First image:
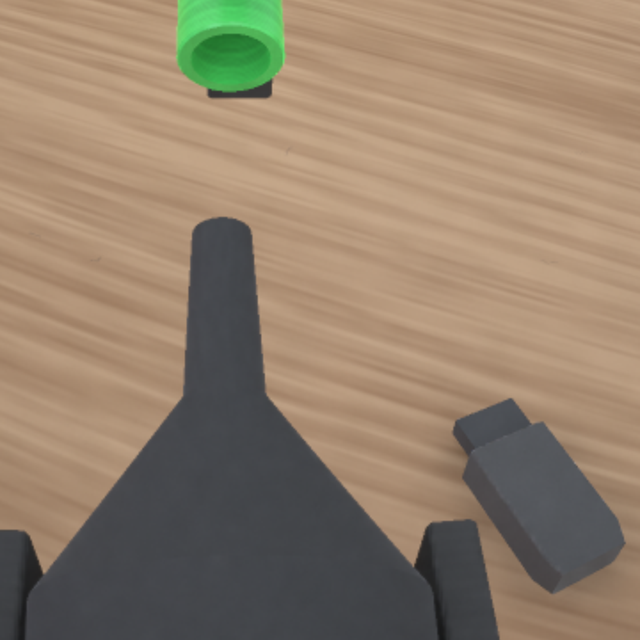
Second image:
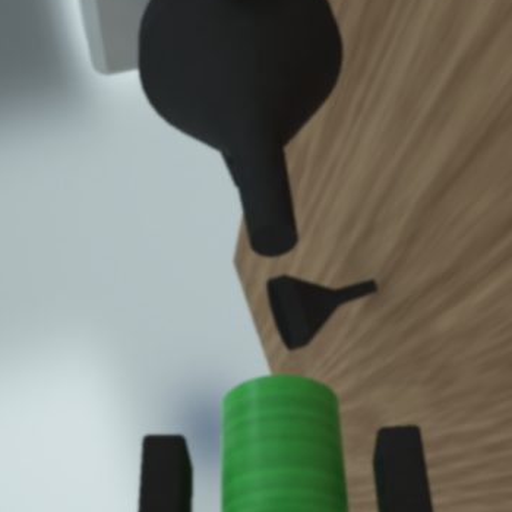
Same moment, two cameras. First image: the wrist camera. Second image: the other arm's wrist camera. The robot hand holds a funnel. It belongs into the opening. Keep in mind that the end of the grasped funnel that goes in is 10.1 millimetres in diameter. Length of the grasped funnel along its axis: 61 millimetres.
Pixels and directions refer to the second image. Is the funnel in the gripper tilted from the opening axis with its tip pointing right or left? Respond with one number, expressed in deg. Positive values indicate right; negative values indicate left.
7
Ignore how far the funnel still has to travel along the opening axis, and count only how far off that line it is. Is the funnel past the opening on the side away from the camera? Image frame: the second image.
No
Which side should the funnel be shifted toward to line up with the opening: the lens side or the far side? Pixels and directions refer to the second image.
the far side
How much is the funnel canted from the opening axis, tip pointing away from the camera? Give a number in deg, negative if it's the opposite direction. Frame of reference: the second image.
0
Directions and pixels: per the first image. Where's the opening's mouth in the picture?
(230, 59)
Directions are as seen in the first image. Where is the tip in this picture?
(221, 235)
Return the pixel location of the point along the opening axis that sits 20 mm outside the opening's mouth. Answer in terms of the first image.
(232, 170)
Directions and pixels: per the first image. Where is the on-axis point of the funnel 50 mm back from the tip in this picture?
(230, 604)
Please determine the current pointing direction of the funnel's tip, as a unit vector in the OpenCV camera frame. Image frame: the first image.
[-0.05, -0.76, 0.64]
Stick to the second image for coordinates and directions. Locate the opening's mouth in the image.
(280, 404)
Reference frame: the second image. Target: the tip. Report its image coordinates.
(274, 240)
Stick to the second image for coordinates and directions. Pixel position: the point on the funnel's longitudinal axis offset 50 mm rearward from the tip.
(242, 67)
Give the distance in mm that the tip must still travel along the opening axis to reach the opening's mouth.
30 mm
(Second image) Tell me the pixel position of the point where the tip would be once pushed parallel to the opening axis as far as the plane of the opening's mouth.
(280, 398)
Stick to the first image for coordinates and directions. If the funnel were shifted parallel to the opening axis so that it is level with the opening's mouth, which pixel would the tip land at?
(219, 60)
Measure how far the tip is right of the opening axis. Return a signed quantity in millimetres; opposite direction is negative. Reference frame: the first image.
-2
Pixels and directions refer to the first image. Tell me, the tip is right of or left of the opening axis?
left
